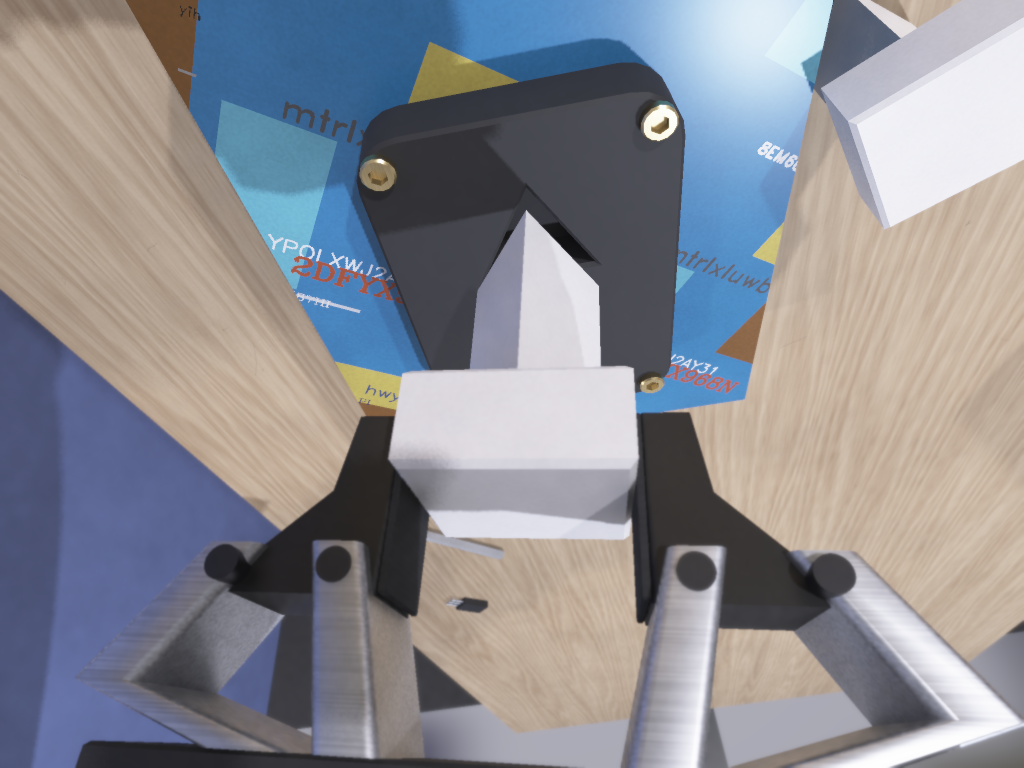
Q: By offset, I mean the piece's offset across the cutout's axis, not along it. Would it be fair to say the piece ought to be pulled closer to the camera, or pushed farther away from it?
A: pushed
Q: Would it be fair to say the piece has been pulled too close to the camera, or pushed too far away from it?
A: pulled
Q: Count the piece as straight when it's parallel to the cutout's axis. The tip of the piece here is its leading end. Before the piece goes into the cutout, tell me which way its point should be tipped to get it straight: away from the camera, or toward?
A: Away
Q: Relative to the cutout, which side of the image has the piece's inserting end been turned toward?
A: Right
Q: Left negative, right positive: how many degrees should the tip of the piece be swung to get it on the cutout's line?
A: -8.4°
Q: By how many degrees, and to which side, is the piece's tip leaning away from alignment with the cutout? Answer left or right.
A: 8.4 degrees, right
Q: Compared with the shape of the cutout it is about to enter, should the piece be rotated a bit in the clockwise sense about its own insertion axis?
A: No
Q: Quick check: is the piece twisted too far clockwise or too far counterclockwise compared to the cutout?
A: clockwise
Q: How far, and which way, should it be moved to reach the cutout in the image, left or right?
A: 0.7 mm right
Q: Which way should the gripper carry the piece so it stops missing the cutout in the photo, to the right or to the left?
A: It should carry it to the right.
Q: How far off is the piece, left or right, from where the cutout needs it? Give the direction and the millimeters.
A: 0.7 mm left
